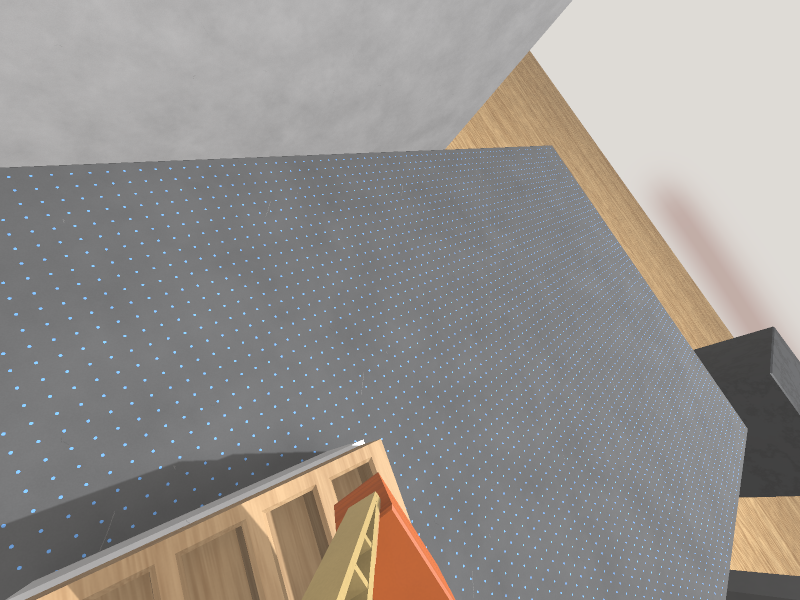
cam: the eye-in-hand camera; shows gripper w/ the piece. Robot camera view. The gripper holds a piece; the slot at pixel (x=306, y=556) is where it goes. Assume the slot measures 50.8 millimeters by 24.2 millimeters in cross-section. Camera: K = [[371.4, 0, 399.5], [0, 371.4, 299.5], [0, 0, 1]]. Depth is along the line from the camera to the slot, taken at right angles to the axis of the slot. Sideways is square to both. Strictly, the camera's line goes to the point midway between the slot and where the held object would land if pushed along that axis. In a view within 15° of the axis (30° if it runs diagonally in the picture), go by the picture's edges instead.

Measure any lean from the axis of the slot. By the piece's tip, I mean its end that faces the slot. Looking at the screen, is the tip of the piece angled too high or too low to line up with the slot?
Too high

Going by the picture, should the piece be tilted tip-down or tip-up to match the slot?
tip-down

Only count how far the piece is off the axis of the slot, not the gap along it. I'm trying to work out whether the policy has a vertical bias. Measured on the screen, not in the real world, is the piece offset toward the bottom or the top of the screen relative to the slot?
Top

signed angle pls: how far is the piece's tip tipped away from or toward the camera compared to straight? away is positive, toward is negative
+15.4°

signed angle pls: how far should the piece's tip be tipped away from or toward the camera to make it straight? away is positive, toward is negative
-15.4°

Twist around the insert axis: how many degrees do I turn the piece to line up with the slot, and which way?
16.4°, clockwise

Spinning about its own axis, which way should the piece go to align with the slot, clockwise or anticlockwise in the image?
It should go clockwise.

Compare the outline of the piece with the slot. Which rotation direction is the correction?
Clockwise

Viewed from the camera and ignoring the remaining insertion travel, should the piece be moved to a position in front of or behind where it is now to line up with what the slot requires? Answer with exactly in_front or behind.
in_front

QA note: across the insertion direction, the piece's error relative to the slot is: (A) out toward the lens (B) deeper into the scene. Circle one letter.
B
